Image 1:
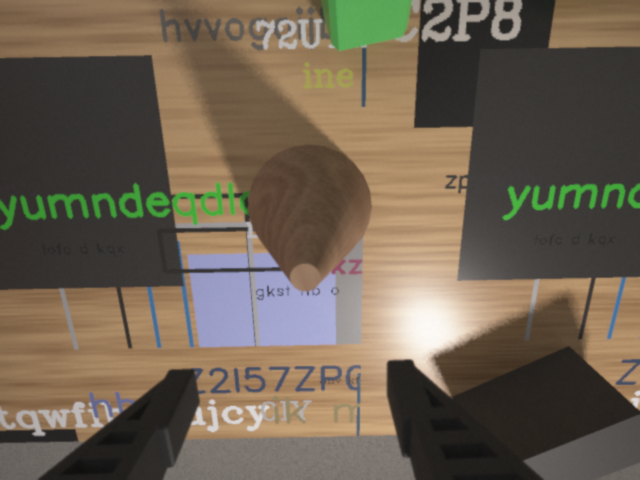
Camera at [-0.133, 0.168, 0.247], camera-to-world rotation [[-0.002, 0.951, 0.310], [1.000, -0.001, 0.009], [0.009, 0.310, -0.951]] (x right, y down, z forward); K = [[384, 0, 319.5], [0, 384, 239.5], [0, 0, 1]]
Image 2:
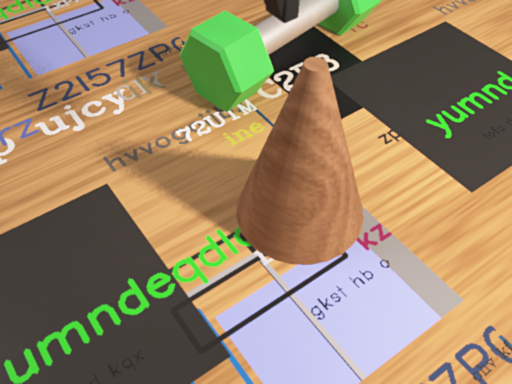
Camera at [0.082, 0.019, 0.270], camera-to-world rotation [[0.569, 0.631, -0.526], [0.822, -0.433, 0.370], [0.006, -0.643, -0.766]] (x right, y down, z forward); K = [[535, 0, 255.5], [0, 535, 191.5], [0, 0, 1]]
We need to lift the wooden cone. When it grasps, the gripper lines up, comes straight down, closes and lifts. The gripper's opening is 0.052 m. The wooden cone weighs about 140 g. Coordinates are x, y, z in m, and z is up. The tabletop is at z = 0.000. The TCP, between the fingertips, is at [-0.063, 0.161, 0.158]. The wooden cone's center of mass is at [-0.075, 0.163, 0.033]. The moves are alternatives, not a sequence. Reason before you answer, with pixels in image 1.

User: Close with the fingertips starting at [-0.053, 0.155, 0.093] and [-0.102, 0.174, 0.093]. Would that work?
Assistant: Open fingertips: [287, 303] and [331, 196]
Their height above the table: 0.093 m
Way in: clear.
The fingers overlap it by 0.021 m from their tips.
Width at the pads: 0.023 m
Once gripped, the pads press on it about 15° from head-on.
Weight: about 140 g
Center of mass: [309, 221], 0.000 m horizontally from the middle of where it's gripped
The pads can hold that.
Answer: Yes.

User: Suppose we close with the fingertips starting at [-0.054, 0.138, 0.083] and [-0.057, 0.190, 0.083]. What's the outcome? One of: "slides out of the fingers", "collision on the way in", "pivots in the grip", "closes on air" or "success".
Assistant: Open fingertips: [253, 291] and [364, 286]
Their height above the table: 0.083 m
Way in: clear.
The fingers overlap it by 0.001 m from their tips.
They meet a corner or a slope.
That's too steep for friction to hold.
Answer: slides out of the fingers

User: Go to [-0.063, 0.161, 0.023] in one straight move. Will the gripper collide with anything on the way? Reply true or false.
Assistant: Path of the gripper's tip: [292, 381] to [305, 235]
Height above the table: 0.158 m to 0.023 m
After 0.104 m, a finger hits the wooden cone at [352, 242].
Answer: true

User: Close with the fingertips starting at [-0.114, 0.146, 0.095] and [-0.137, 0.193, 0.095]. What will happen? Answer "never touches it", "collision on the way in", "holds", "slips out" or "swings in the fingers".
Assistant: Open fingertips: [261, 165] and [384, 105]
Their height above the table: 0.095 m
Way in: clear.
Between the pads: nothing. They close 0.028 m to the side of it.
Answer: never touches it

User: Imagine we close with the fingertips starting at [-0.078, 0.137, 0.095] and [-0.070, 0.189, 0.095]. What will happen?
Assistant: Open fingertips: [244, 252] and [366, 270]
Their height above the table: 0.095 m
Way in: clear.
The fingers overlap it by 0.019 m from their tips.
Width at the pads: 0.022 m
Once gripped, the pads press on it about 15° from head-on.
Weight: about 140 g
Center of mass: [309, 221], 0.000 m horizontally from the middle of where it's gripped
The pads can hold that.
Answer: It's held firmly, and lifts cleanly.
